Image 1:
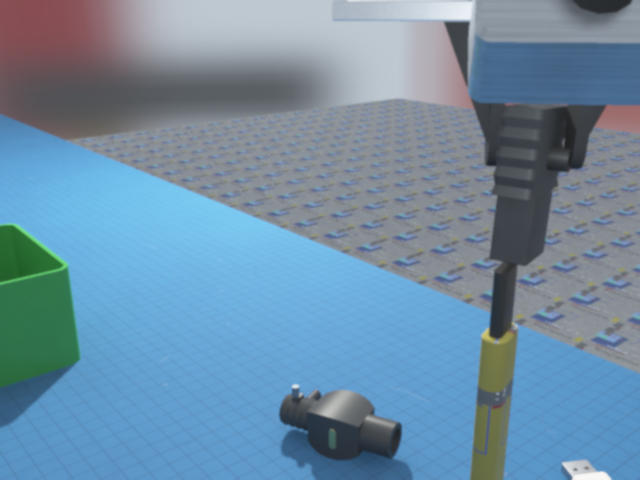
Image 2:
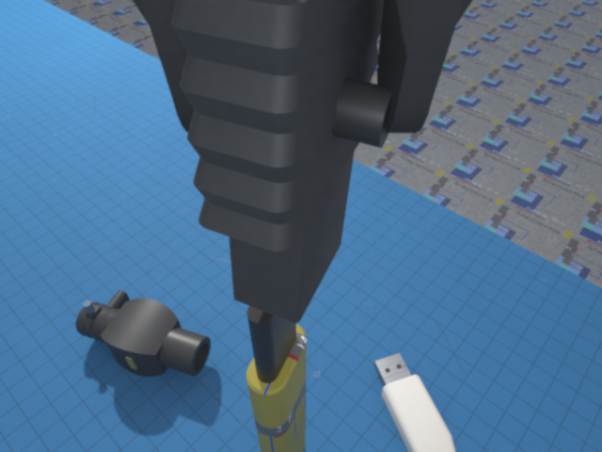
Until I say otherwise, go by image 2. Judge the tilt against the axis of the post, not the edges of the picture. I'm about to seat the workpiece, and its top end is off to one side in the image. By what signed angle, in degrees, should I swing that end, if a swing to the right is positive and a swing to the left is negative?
-3.2°
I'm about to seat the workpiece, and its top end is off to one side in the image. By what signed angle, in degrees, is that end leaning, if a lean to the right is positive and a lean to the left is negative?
3.2°
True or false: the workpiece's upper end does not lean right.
false
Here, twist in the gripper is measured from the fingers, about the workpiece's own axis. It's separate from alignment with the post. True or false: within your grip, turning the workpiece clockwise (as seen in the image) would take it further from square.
True
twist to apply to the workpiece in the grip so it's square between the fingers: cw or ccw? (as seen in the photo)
ccw
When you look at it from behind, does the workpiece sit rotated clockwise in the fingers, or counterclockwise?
clockwise
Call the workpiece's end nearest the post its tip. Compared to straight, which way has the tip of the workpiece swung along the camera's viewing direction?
Toward the camera
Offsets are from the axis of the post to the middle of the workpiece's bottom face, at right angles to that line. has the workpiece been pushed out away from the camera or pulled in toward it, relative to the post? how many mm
pushed out away from the camera, 2.5 mm
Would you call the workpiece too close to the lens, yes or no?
No
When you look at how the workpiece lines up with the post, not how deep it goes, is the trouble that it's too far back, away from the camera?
Yes
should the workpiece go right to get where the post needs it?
no
